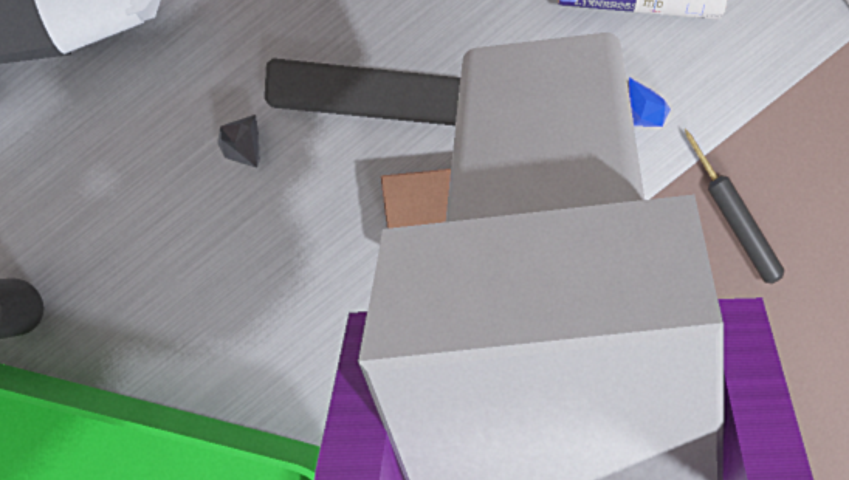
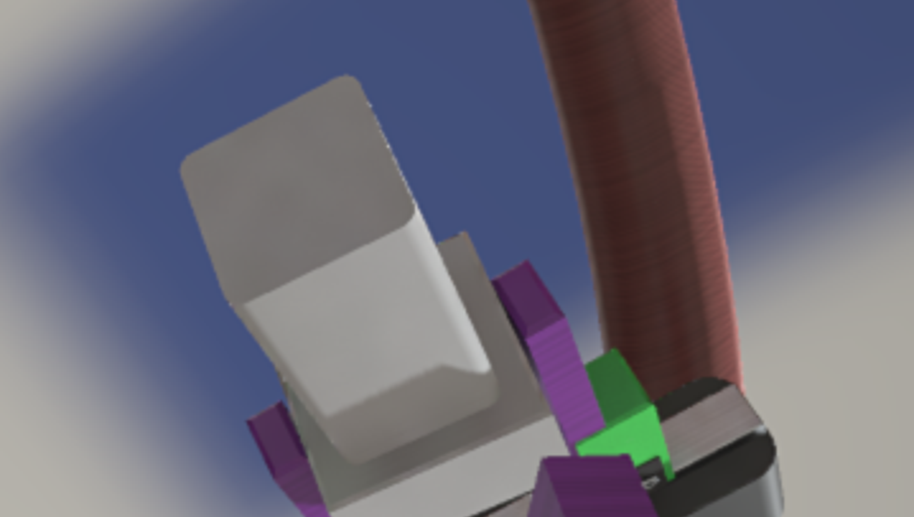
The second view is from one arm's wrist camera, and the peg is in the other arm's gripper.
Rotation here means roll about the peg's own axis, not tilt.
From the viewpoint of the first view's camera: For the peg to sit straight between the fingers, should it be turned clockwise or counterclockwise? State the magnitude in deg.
6° clockwise
